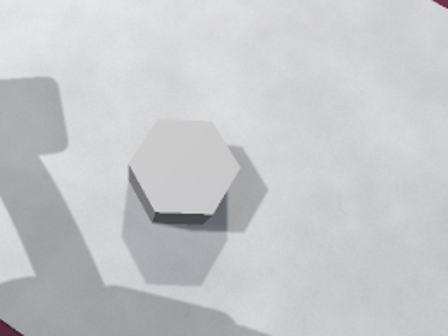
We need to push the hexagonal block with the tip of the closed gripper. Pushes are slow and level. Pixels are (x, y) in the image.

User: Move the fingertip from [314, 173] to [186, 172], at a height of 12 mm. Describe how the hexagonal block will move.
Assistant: It slides along with almost no turn.
